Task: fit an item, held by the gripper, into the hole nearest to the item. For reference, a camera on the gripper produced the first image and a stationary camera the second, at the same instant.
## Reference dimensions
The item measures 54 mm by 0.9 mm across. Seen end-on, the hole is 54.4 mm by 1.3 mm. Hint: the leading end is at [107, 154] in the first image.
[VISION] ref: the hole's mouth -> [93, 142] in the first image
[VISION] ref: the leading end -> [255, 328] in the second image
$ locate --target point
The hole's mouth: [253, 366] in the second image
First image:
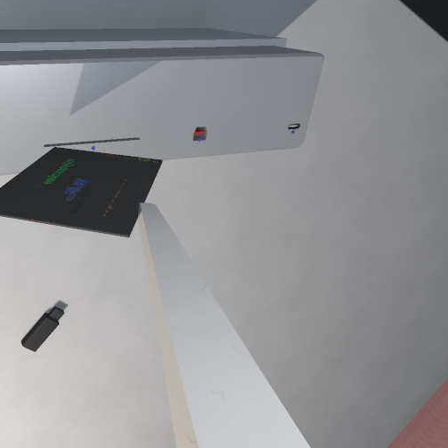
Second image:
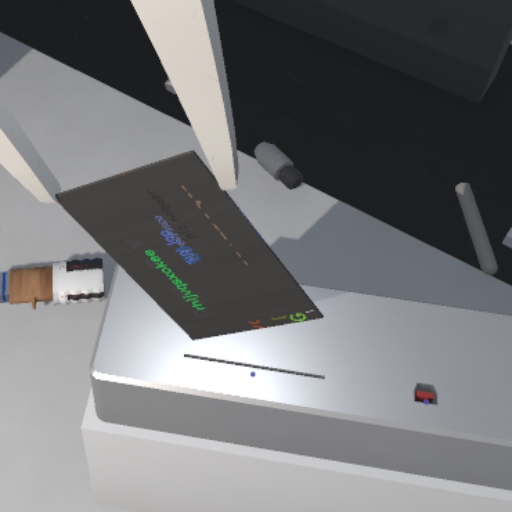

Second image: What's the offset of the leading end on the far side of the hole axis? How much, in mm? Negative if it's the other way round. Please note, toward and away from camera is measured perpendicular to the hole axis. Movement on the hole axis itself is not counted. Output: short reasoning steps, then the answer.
The second image: leading end at [255, 328], hole at [253, 366]
The first image: leading end at [107, 154], hole at [93, 142]
Let g be the gap along the axis, d the offset away from the second image's camera, and s the offset to the right in the second image
s ≈ -2.0 mm
In the second image it looks 13.0 mm out along the axis: 0.47 g + 0.88 d + 0.01 s = 13.0
In the first image it looks 8.8 mm out along the axis: 0.44 g - 0.55 d + 0.71 s = 8.8
Solving: g = 25.0 mm, d = 1.4 mm
Answer: 1.4
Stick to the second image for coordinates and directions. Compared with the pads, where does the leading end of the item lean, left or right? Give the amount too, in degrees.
Right, 16°
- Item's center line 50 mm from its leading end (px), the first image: [78, 187]
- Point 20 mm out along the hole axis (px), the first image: [106, 153]
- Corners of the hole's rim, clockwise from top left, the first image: [45, 144], [138, 137], [138, 139], [45, 146]
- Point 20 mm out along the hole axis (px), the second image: [258, 340]
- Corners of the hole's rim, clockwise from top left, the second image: [186, 354], [322, 375], [322, 378], [186, 357]
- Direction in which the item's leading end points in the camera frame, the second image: [0.53, 0.65, 0.54]
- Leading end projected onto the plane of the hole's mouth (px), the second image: [249, 362]
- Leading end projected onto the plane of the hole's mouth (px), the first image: [90, 139]
